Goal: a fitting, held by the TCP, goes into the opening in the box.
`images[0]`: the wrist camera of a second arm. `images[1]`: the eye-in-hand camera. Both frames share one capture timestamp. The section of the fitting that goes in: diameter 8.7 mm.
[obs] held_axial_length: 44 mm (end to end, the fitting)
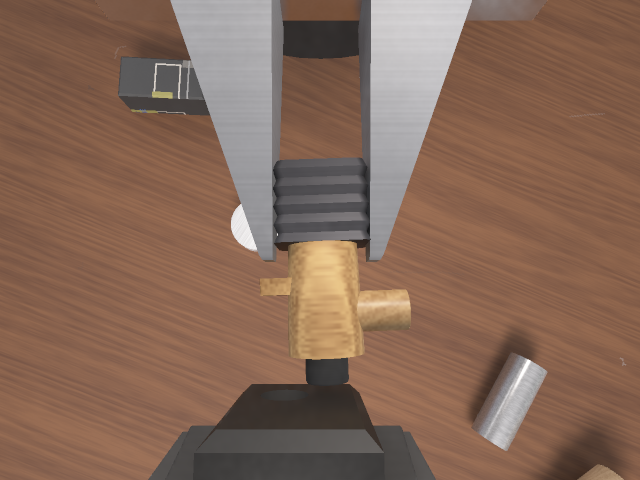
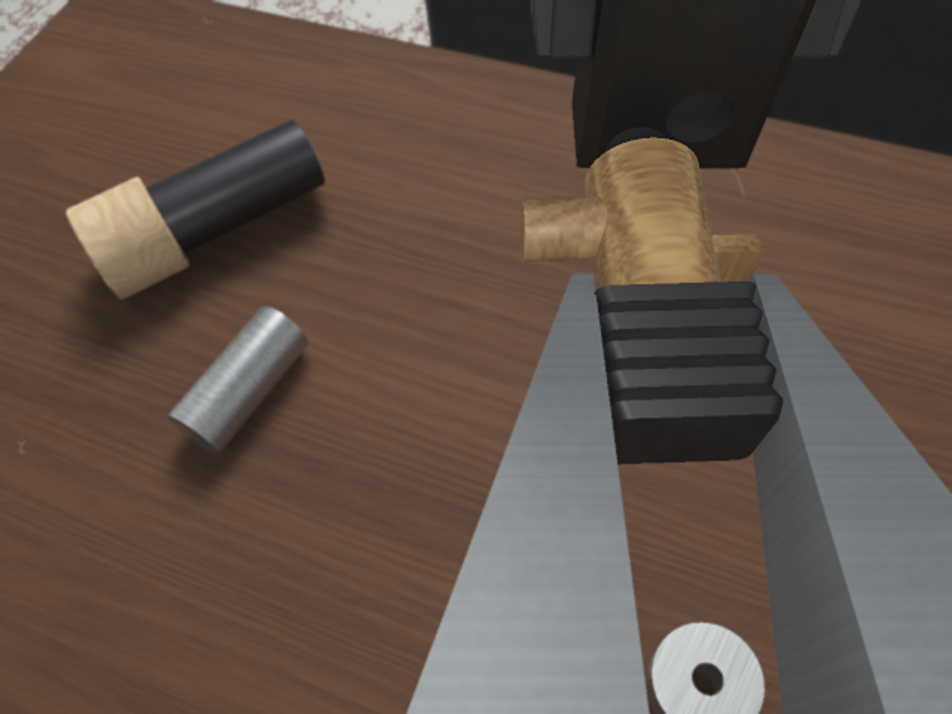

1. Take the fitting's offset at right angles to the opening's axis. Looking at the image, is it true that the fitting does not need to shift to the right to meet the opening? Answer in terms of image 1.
Yes
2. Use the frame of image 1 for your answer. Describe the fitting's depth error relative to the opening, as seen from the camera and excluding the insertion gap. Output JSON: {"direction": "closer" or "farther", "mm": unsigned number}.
{"direction": "farther", "mm": 3.8}
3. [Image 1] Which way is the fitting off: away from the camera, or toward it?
away
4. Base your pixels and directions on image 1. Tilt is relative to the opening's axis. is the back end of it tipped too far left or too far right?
left
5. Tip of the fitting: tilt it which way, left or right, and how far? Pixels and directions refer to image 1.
2.1° to the left
